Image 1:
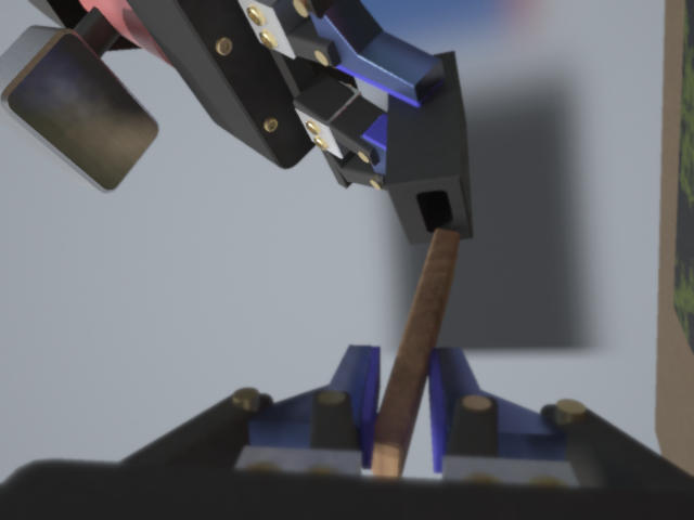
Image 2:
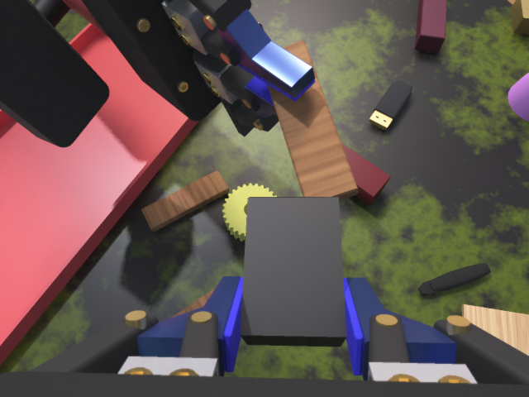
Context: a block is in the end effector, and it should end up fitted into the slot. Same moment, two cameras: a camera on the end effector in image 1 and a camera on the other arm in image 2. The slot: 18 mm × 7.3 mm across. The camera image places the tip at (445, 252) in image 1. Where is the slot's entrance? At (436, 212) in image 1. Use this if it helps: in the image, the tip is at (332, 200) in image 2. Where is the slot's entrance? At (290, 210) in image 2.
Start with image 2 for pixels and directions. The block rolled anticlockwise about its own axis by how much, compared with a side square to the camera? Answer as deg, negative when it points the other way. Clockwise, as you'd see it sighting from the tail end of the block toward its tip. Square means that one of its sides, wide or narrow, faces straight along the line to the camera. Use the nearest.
0
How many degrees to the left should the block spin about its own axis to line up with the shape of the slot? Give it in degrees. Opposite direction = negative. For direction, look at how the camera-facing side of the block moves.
-12
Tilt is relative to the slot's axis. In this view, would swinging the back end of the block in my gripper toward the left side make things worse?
Yes
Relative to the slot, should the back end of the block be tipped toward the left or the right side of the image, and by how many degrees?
Toward the right side, 16 degrees
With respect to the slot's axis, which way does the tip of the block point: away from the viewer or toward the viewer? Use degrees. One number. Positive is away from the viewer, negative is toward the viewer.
+12
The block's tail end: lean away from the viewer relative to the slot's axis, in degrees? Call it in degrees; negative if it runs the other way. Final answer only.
-12
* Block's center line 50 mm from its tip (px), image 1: (395, 427)
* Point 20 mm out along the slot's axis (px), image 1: (438, 287)
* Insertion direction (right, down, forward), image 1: [0.06, -0.87, 0.48]
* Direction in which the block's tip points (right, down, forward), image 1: [0.31, -0.71, 0.63]
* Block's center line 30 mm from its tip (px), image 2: (305, 118)
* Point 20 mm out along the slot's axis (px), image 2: (290, 156)
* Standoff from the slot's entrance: 3.4 mm
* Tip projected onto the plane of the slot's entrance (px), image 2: (333, 210)
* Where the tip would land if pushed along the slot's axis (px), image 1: (445, 240)
